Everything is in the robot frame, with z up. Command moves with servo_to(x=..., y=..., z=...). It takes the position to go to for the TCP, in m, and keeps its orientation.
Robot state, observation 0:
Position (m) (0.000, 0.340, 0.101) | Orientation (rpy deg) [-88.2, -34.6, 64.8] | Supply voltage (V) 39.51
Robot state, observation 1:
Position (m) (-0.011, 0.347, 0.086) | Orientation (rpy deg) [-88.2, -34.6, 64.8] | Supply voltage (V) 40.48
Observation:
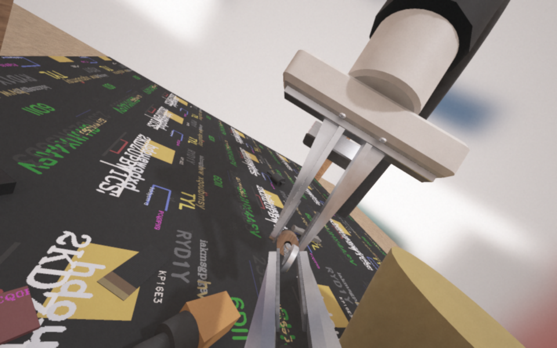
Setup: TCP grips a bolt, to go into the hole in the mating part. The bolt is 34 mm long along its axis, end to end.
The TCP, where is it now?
(-0.011, 0.347, 0.086)
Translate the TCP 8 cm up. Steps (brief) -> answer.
Now at (-0.011, 0.347, 0.086)
Move by (0.000, 0.000, 0.080)
x: -0.011 + 0.000 = -0.011
y: 0.347 + 0.000 = 0.347
z: 0.086 + 0.080 = 0.166
Answer: servo_to(x=-0.011, y=0.347, z=0.166)
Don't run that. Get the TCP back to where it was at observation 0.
servo_to(x=0.000, y=0.340, z=0.101)
